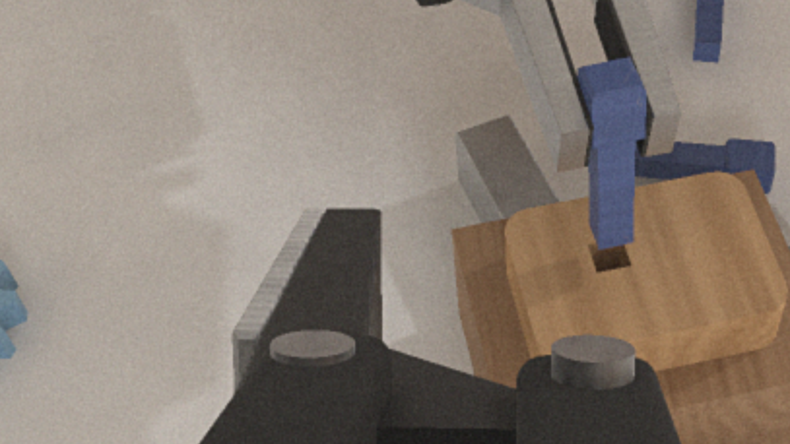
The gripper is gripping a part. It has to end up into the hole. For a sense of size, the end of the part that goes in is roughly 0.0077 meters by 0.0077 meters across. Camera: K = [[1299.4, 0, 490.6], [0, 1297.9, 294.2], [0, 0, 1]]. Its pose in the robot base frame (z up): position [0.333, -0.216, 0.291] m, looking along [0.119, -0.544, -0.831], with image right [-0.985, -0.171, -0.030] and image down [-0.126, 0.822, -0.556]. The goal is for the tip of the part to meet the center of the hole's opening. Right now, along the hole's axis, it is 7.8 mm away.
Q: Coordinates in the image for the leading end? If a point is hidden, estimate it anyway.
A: (611, 234)

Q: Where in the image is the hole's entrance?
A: (609, 255)

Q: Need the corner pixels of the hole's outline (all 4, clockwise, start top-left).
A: (587, 244), (621, 237), (631, 265), (596, 272)

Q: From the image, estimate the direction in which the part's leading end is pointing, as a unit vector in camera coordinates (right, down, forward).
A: [0.07, 0.66, 0.75]

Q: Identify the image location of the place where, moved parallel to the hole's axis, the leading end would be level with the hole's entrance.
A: (609, 255)

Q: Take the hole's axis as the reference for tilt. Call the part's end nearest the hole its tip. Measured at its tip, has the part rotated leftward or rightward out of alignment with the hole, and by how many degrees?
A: Rightward, 3°

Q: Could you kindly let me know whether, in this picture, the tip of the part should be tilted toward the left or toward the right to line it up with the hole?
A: The tip should be tilted toward the left.

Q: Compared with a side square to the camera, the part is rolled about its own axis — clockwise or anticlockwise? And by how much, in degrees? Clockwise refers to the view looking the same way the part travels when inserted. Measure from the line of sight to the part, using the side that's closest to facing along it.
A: Anticlockwise, 16°

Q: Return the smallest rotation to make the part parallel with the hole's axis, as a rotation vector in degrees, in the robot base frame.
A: [-7, -3, 0]

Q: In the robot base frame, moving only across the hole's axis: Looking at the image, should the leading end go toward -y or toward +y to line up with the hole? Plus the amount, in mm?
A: 0.0 mm

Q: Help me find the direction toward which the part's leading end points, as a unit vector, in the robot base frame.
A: [-0.06, 0.13, -0.99]

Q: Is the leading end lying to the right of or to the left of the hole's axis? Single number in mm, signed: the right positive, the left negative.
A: 0.0

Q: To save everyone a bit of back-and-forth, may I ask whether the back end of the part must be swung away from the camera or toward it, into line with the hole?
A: Toward

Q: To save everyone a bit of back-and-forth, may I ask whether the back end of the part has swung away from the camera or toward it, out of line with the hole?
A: Away

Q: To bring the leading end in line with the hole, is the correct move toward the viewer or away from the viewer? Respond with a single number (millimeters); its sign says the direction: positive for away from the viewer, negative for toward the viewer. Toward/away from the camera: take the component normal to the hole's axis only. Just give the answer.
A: 0.0
